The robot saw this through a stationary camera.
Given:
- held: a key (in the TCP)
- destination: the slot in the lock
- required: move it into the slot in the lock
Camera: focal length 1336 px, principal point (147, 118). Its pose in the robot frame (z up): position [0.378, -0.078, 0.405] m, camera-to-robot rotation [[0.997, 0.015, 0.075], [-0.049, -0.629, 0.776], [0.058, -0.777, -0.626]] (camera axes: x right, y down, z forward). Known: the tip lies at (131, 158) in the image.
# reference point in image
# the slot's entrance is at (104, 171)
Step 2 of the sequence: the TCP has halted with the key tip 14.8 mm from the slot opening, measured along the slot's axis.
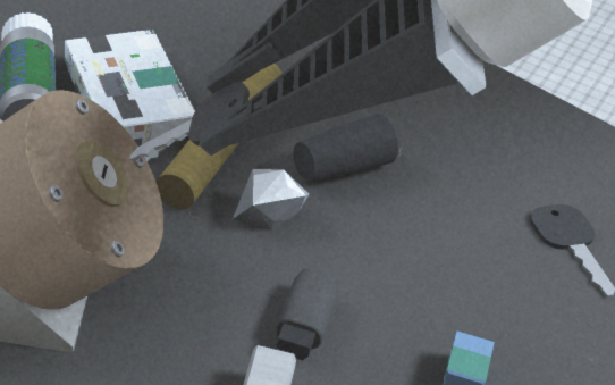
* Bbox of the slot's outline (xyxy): [101, 163, 107, 180]
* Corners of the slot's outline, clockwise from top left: (104, 163), (107, 166), (104, 180), (101, 177)
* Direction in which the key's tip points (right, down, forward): [-0.74, 0.39, 0.54]
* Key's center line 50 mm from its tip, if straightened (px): (225, 101)
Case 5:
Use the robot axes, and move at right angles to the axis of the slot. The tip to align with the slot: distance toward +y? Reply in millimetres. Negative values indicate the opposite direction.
0.7
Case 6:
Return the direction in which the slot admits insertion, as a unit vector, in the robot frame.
[-0.69, 0.14, -0.71]
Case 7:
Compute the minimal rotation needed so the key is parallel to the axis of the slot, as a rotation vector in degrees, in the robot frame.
[-3, -1, 3]
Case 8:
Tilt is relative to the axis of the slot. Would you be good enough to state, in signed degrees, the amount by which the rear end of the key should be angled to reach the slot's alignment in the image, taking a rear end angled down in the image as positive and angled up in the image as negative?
-4°
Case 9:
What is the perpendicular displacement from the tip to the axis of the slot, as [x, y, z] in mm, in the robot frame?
[-0.6, 0.7, 0.7]
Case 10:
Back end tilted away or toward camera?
toward
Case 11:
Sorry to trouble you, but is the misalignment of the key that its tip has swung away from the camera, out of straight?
Yes
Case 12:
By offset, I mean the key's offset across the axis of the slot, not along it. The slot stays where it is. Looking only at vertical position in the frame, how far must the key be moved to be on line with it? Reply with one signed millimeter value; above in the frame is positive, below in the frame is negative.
+1.1 mm
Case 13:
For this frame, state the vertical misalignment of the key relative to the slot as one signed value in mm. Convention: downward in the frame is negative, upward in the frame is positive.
-1.1 mm
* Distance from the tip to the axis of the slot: 1.1 mm
